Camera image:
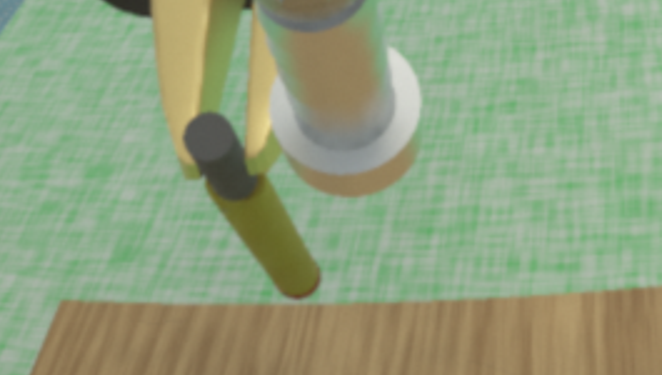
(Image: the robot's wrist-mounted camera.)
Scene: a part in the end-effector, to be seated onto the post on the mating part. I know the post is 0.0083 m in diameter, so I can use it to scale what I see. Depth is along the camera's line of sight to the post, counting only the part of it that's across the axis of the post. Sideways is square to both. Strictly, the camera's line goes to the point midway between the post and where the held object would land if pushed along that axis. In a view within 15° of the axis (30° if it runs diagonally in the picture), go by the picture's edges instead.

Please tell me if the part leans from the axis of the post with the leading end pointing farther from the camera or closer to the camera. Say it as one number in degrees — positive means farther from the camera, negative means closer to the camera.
-1

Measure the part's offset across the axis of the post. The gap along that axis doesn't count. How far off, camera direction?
18.9 mm too close to the camera.

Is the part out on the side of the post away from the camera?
No
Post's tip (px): (208, 136)
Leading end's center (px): (351, 130)
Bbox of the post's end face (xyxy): [182, 111, 233, 160]
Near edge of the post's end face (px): (217, 158)
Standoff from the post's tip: 23.8 mm
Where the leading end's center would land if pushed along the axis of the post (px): (368, 187)
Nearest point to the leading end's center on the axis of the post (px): (170, 72)
